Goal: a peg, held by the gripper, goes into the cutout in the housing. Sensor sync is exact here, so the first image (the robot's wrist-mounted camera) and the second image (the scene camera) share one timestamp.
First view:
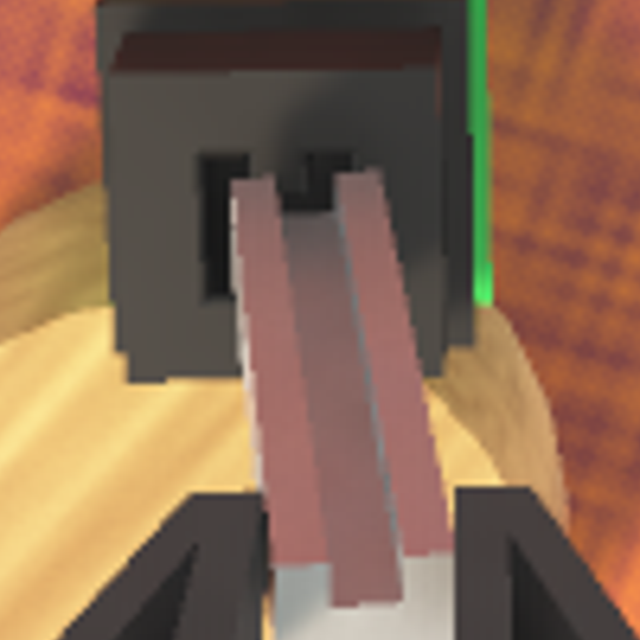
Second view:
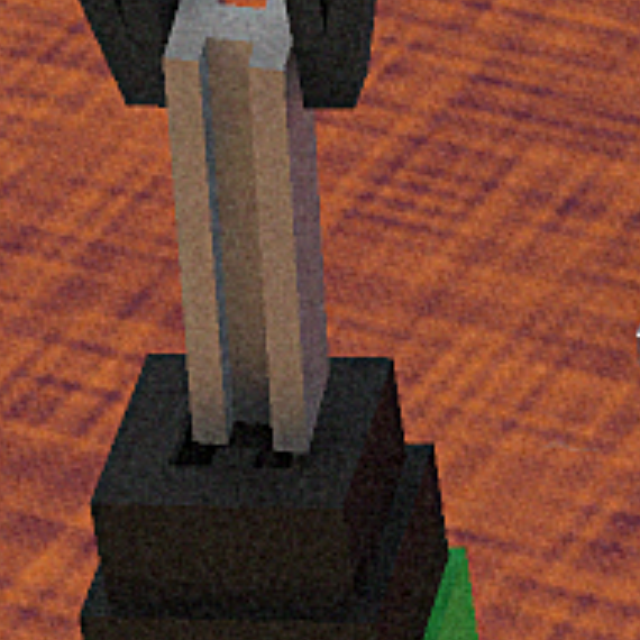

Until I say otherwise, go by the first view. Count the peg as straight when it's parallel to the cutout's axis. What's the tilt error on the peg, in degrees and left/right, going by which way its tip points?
8.3° left
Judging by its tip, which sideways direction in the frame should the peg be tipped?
Right
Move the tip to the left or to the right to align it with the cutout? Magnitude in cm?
left, 0.19 cm
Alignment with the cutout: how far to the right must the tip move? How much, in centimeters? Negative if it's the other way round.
-0.19
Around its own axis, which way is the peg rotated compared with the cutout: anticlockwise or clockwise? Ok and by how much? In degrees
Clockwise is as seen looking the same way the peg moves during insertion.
0.0°
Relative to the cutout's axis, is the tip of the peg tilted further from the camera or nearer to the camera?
nearer
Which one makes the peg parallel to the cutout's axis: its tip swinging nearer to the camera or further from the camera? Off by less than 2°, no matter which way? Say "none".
further
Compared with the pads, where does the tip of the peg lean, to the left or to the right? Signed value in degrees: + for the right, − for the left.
-6.6
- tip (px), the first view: [307, 240]
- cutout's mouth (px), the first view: [279, 227]
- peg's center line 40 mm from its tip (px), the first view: [360, 586]
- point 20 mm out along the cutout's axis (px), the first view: [260, 333]
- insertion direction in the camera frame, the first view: [-0.03, -0.29, 0.96]
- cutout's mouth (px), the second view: [243, 429]
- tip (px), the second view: [261, 406]
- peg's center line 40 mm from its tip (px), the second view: [238, 64]
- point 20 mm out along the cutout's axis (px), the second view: [212, 236]
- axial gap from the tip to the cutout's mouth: 0.25 cm
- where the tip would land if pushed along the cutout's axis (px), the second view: [265, 430]
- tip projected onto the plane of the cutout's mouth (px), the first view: [308, 228]
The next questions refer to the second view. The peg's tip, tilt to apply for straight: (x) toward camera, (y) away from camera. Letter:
x
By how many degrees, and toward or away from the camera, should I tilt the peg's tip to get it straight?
11.3 degrees, toward the camera.
